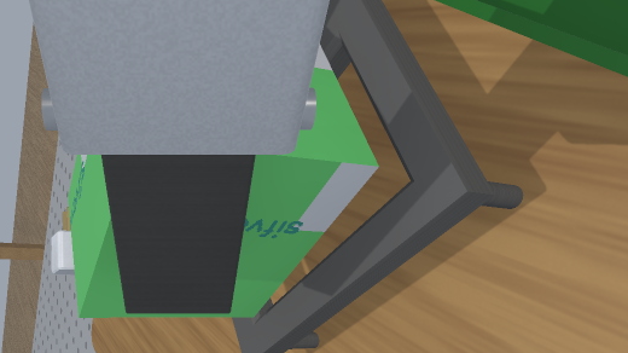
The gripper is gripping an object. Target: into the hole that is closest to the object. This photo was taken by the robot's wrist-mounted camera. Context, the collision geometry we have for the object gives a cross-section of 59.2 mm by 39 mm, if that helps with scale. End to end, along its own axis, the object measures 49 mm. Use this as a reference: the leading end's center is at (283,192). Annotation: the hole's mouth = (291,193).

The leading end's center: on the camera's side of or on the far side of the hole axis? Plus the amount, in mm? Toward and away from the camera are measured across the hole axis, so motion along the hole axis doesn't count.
camera's side, 4.0 mm
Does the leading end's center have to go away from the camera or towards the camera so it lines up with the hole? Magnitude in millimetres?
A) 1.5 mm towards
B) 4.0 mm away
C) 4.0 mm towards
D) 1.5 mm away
B
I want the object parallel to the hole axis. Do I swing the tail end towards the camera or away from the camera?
towards
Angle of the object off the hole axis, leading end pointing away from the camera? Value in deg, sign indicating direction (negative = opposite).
-6
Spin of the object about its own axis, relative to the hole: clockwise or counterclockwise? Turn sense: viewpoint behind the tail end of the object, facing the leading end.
counterclockwise
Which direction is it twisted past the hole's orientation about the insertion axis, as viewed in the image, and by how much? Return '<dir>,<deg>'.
counterclockwise,3
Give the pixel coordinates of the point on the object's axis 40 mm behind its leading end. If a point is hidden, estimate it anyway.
(130,179)
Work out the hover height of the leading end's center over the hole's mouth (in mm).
5.5 mm
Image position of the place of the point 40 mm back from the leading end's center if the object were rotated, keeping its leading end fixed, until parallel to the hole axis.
(135,176)
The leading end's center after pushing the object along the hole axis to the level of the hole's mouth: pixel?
(300,194)
